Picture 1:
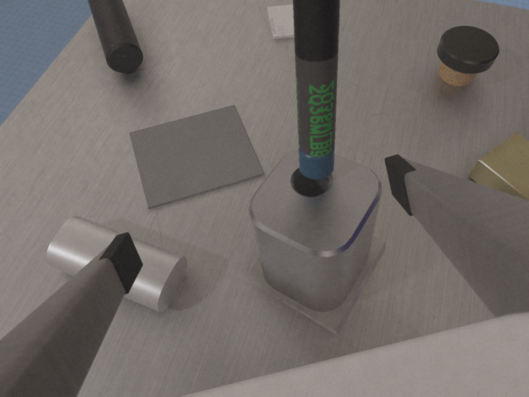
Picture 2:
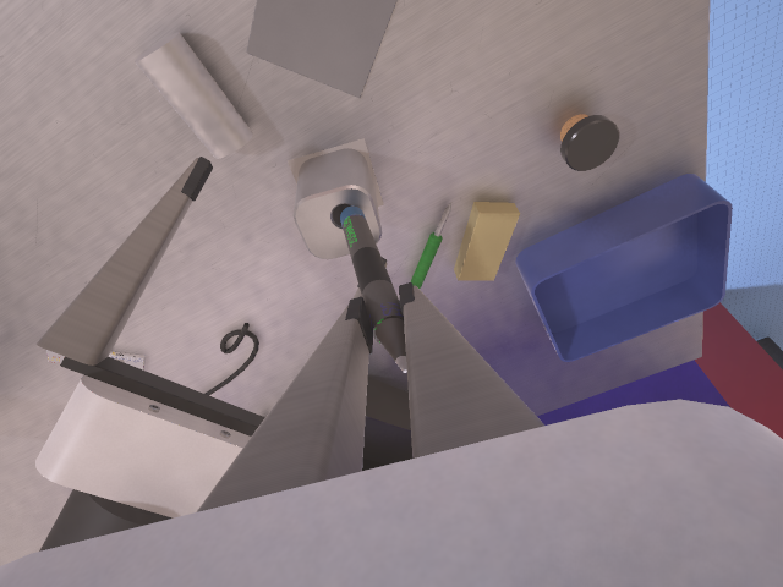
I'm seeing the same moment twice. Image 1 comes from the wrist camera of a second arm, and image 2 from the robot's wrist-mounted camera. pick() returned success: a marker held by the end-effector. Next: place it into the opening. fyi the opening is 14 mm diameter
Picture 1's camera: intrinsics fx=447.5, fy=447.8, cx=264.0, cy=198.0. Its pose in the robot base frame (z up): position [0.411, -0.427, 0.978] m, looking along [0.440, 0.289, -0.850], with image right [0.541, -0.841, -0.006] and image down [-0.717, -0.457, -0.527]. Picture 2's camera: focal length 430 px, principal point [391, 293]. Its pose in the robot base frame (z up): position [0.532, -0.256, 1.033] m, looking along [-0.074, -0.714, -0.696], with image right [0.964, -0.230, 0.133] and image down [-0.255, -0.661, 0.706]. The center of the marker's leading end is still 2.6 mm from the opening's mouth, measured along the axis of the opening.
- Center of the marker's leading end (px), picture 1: [316, 169]
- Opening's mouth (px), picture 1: [311, 180]
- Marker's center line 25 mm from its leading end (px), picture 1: [316, 115]
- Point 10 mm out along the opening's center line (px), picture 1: [311, 163]
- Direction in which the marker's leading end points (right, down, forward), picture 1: [0.08, 0.68, 0.72]
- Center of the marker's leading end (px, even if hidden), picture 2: [352, 216]
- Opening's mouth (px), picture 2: [345, 216]
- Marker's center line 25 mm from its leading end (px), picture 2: [358, 237]
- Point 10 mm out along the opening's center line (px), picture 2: [345, 225]
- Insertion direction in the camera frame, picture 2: [-0.11, -0.63, 0.77]
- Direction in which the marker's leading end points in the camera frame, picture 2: [-0.21, -0.54, 0.81]
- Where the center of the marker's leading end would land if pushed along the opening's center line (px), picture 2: [351, 214]
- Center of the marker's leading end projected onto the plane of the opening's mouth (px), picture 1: [316, 173]
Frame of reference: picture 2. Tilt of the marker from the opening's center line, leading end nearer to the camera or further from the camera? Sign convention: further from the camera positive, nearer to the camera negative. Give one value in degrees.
+6
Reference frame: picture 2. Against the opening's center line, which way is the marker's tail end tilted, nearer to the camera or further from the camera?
Nearer
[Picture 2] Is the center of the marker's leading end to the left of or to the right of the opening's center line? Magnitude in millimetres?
4 mm right
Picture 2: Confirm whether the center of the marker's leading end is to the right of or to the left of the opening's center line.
Right
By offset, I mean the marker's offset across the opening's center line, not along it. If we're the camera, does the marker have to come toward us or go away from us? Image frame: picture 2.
away from us
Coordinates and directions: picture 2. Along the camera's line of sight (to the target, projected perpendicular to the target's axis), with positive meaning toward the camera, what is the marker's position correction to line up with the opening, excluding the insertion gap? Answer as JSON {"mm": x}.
{"mm": -1}
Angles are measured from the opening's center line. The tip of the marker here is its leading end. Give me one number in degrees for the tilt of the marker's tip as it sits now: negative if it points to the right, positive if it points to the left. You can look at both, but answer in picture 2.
+6°
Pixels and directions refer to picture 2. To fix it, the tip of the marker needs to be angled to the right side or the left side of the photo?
It needs to be angled to the right side.
